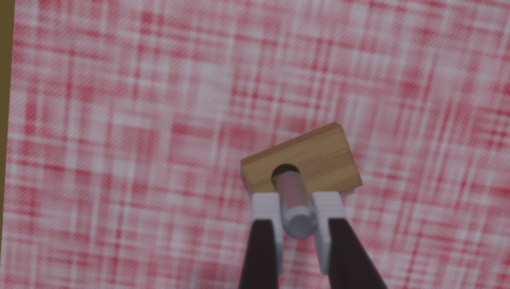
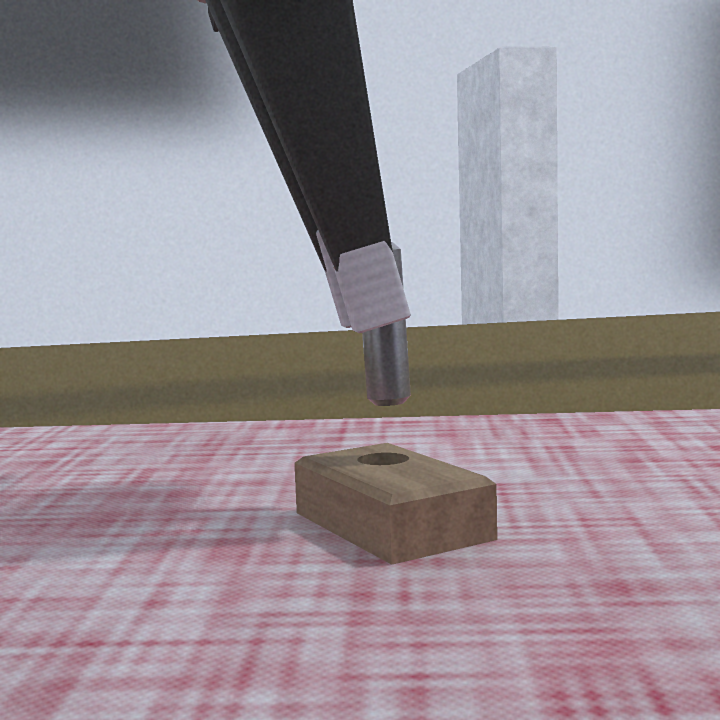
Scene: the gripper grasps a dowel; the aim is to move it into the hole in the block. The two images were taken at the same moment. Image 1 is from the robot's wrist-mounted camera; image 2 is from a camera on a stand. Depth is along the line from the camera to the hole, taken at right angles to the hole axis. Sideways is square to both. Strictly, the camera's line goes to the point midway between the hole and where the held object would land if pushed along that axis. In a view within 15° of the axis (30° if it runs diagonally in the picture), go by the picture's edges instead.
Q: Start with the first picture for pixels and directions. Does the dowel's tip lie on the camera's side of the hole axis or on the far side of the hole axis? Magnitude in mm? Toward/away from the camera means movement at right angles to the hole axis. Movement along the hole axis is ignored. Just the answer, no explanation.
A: camera's side, 2 mm
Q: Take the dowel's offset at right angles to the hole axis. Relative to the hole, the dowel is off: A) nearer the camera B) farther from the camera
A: A
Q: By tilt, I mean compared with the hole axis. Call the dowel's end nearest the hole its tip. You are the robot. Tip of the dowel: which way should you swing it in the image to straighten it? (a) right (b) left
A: b
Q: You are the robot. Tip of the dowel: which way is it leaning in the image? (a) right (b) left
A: a
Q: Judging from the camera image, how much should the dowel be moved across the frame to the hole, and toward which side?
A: 1 mm toward the left
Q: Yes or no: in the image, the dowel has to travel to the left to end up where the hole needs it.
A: Yes
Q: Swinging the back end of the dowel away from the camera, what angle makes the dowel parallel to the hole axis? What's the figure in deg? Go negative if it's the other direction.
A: -1
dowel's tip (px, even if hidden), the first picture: (290, 182)
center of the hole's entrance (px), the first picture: (286, 178)
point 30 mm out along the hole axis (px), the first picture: (296, 202)
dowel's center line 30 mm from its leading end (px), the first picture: (298, 214)
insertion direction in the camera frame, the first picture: [-0.03, -0.19, 0.98]
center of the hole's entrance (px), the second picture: (383, 458)
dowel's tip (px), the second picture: (389, 403)
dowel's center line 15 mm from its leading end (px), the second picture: (384, 340)
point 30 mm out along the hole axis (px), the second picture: (379, 333)
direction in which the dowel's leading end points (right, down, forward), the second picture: [0.07, 0.99, 0.10]
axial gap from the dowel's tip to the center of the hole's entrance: 13 mm
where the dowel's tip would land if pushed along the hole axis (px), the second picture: (391, 458)
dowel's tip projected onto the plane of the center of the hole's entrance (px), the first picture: (286, 173)
